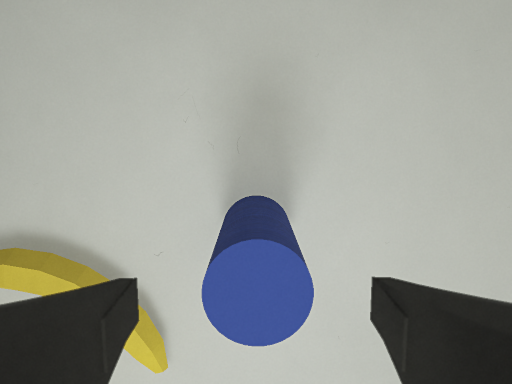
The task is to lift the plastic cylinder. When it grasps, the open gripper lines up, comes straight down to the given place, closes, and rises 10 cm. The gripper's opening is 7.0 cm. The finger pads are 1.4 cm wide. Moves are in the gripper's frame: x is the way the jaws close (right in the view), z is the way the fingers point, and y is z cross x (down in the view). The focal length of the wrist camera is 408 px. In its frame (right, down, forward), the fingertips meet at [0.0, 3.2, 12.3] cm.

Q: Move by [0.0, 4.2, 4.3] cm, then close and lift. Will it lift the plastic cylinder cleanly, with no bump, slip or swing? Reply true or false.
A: false
